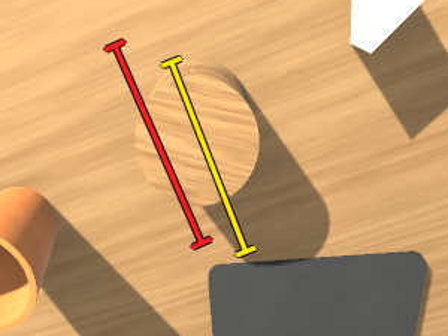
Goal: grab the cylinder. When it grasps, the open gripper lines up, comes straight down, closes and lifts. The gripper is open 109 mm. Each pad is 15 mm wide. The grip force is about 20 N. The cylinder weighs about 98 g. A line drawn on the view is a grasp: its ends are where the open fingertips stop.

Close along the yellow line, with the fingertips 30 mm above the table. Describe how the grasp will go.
It's held firmly, and lifts cleanly.
